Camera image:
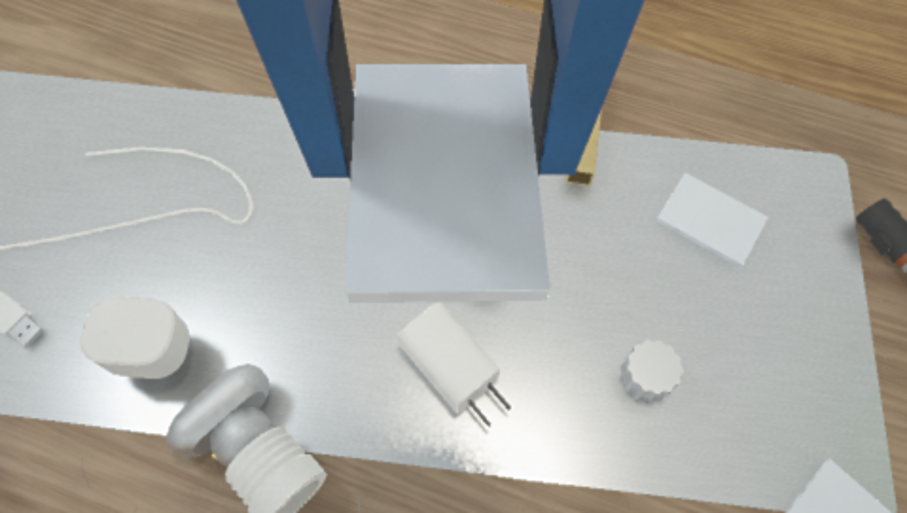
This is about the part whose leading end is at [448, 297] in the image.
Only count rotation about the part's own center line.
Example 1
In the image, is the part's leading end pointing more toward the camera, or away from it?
Toward
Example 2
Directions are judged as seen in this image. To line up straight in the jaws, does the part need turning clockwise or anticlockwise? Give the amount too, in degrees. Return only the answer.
2° anticlockwise
